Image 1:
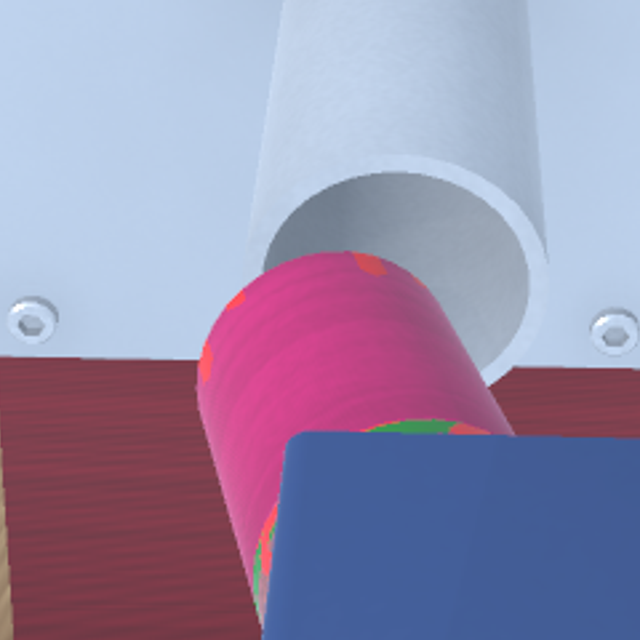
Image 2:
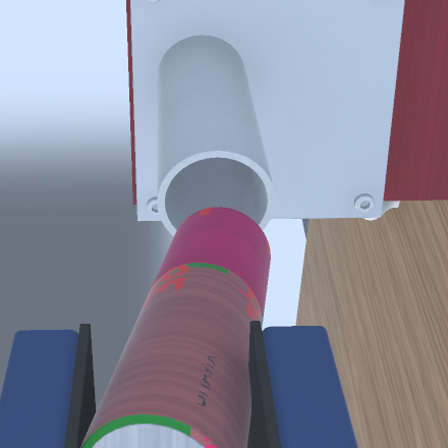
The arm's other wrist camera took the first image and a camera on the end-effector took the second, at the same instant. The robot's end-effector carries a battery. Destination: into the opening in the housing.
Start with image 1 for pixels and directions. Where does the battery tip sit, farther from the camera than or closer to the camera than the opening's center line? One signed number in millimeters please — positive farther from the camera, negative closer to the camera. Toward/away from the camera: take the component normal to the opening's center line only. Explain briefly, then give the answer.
Image 1: tip at [326, 371], opening at [395, 287]
Image 2: tip at [220, 253], opening at [216, 202]
Let g be the gap along the axis, d the offset away from image 1's camera, and s the offset to the right in image 1
s ≈ -4.6 mm
In image 1 it looks 5.9 mm out along the axis: 0.57 g + 0.82 d + 0.02 s = 5.9
In image 2 it looks -0.2 mm across the axis (right is positive): 0.99 d + 0.15 s = -0.2
Solving: g = 9.8 mm, d = 0.5 mm
Answer: +0.5
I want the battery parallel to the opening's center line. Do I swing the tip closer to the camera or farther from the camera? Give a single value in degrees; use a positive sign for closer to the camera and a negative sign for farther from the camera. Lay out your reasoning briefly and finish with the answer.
Tip at [326, 371]
10 mm back along its center line: [355, 439]
If it were straight, that would be at [318, 465]
The difference has a component of 23.3 px closer to the camera
At about 12.3 px/mm, that's 23.3 / 12.3 = 1.9 mm
Its back end leans asin(1.9 / 10) = 11° that way, so its tip points farther from the camera
Answer: +11
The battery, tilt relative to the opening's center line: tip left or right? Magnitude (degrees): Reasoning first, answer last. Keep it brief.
Tip at [326, 371]
10 mm back along its center line: [355, 439]
If it were straight, that would be at [318, 465]
The difference has a component of 35.0 px right
At about 15.27 px/mm, that's 35.0 / 15.27 = 2.3 mm
Its back end leans asin(2.3 / 10) = 13° that way, so its tip points left
Answer: 13 deg left
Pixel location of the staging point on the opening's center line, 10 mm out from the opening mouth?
[392, 369]
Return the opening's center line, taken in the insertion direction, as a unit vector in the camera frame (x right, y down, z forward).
[-0.02, -0.40, 0.92]
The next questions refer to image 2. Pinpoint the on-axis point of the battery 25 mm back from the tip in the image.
[203, 317]
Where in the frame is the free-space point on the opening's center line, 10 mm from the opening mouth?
[219, 232]
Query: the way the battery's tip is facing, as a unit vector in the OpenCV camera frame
[0.18, -0.16, 0.97]
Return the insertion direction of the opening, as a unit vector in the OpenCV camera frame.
[-0.01, -0.39, 0.92]
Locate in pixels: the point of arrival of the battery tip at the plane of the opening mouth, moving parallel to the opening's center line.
[217, 222]
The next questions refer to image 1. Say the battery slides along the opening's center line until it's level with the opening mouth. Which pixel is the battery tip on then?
[333, 288]
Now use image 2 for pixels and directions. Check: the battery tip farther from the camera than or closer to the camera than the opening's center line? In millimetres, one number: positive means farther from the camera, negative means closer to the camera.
+4.6
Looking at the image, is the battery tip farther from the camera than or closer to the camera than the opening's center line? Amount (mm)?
4.6 mm farther
